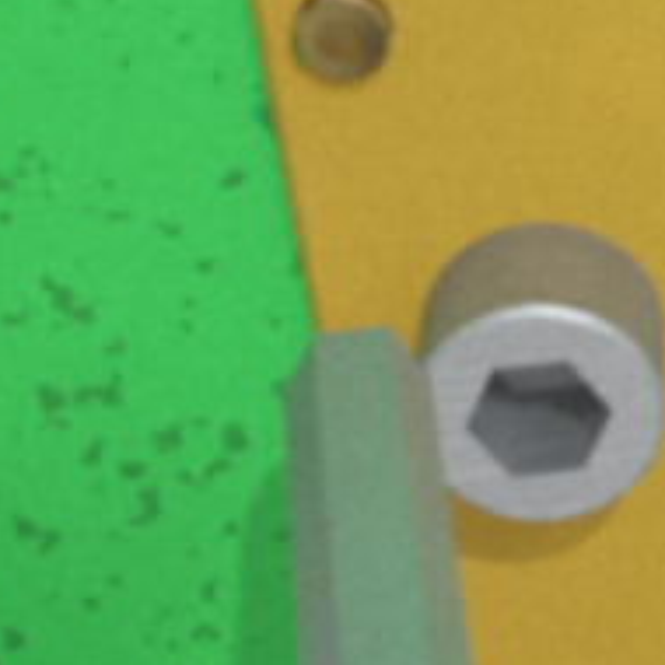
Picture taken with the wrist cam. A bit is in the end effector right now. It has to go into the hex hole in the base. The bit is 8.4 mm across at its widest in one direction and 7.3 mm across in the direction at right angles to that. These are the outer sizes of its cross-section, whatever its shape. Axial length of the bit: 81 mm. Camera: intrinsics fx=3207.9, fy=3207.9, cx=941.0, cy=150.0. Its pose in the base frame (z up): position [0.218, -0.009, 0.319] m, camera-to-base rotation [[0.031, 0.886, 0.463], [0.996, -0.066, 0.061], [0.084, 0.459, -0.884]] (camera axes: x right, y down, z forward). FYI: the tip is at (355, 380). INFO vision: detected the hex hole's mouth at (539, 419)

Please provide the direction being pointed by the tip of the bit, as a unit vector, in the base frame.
[-0.01, -0.13, -0.99]
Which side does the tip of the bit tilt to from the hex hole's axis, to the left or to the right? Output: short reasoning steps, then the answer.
Tip at (355, 380)
20 mm back along its center line: (376, 581)
If it were straight, that would be at (325, 582)
The difference has a component of 50.8 px to the right
At about 19.66 px/mm, that's 50.8 / 19.66 = 2.6 mm
Its back end leans asin(2.6 / 20) = 7° that way, so its tip points to the left
=> left
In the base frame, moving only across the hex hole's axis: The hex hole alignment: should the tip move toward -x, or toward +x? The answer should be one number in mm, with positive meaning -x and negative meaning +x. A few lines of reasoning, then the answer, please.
Move to the right ≈ 11.0 mm, along [0.18, 0.98, 0.00]
Move further from the camera ≈ 9.1 mm, along [0.98, -0.18, 0.00]
x: 11.0 × 0.18 + 9.1 × 0.98 = 10.9 mm
=> -10.9
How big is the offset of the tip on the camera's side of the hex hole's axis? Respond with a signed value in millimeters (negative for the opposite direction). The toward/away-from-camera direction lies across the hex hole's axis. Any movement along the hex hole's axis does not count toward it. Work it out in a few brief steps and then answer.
Tip at (355, 380), hex hole at (539, 419)
Gap along the axis ≈ 12.0 mm
Pushed straight in, it lands at (370, 276)
Its miss has a component of 128.4 px nearer to the camera
Scale that way ≈ 14.04 px/mm
Offset = 128.4 / 14.04 = 9.1 mm
=> +9.1
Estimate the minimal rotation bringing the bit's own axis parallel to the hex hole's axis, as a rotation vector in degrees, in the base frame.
[7, -1, 0]
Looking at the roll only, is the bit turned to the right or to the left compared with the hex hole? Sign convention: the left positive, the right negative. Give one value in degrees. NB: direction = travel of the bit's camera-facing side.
-4
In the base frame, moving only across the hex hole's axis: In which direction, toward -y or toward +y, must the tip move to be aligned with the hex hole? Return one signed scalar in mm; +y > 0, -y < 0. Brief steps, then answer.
Move to the right ≈ 11.0 mm, along [0.18, 0.98, 0.00]
Move further from the camera ≈ 9.1 mm, along [0.98, -0.18, 0.00]
y: 11.0 × 0.98 + 9.1 × -0.18 = 9.1 mm
=> +9.1
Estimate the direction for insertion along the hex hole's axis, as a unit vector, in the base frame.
[0.00, 0.00, -1.00]
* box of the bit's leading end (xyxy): [294, 330, 416, 429]
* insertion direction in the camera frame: [-0.08, -0.46, 0.88]
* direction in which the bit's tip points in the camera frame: [-0.21, -0.46, 0.86]
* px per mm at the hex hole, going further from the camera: 13.7
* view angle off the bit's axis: 32 degrees
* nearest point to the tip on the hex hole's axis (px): (533, 528)
